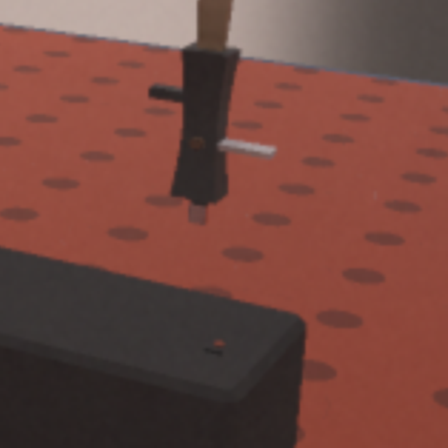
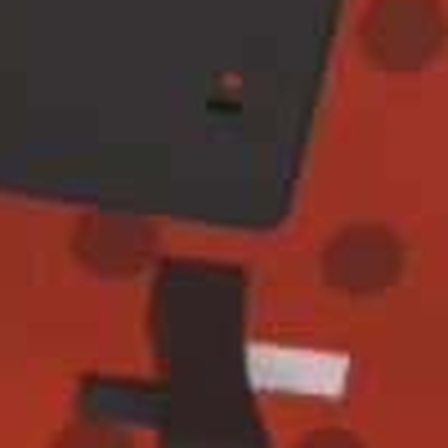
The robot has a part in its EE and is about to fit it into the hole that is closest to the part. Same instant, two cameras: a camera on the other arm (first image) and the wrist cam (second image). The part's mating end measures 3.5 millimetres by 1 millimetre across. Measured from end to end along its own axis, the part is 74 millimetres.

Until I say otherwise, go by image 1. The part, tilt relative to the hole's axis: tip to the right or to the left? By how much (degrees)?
0°
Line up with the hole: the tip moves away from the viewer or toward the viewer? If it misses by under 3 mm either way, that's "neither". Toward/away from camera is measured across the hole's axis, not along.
away
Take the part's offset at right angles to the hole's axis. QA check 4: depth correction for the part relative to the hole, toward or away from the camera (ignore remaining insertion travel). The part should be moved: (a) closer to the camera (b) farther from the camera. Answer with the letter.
b
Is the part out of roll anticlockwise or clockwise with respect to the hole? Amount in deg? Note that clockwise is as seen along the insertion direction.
Unclear from this view: somewhere between 17° clockwise and 21° anticlockwise. I'd look again from closer, or from another side.
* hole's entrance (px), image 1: (212, 351)
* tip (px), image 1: (196, 223)
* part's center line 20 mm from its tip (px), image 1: (205, 118)
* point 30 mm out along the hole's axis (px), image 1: (225, 200)
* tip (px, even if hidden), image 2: (195, 264)
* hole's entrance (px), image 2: (225, 108)
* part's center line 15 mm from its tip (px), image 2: (200, 351)
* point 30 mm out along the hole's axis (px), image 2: (240, 242)
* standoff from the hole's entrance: 26.4 mm
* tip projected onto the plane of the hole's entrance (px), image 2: (188, 144)
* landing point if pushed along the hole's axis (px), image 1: (186, 357)
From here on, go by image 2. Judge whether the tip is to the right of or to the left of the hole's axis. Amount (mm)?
4.6 mm left
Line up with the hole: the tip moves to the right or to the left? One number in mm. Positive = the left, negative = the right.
-4.6
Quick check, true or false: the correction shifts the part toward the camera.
True
